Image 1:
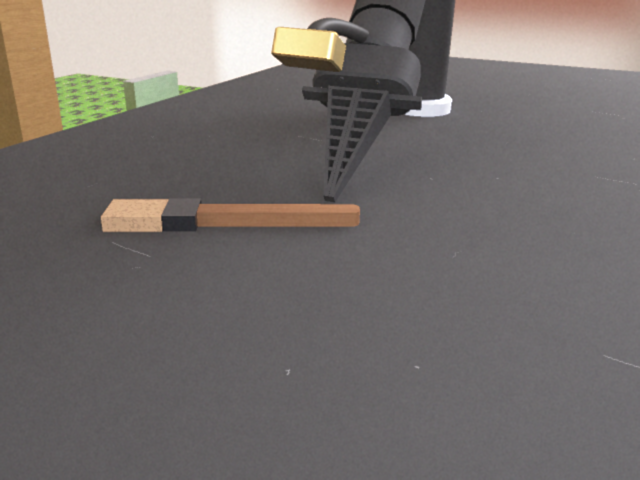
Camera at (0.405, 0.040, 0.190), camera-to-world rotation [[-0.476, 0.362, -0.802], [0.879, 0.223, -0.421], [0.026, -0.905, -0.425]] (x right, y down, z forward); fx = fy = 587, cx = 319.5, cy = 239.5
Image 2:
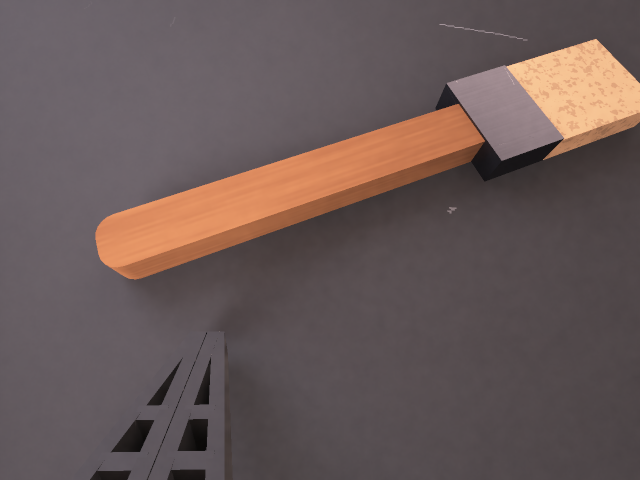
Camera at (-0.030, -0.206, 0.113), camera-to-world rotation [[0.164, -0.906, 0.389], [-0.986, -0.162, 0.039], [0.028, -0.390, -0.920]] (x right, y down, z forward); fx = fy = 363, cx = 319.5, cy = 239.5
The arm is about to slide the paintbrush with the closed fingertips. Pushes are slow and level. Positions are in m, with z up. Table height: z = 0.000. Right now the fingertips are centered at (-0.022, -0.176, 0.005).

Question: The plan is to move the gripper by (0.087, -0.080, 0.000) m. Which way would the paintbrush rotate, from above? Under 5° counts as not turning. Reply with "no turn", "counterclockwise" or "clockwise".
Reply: no turn
